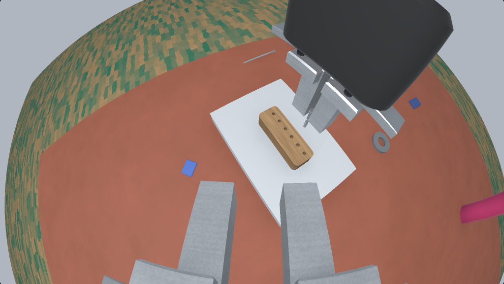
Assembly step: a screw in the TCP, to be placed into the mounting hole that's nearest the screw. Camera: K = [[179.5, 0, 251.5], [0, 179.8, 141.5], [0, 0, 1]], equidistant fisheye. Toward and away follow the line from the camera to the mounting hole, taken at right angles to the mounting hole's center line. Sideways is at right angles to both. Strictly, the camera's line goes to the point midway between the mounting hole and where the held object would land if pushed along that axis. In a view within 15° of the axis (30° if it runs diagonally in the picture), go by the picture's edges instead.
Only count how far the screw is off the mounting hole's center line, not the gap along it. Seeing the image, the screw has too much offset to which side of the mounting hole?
The left
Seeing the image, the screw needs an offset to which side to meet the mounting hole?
The right
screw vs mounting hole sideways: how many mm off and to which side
3.2 mm, left
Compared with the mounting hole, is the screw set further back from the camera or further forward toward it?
Further forward
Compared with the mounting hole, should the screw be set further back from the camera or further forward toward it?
Further back
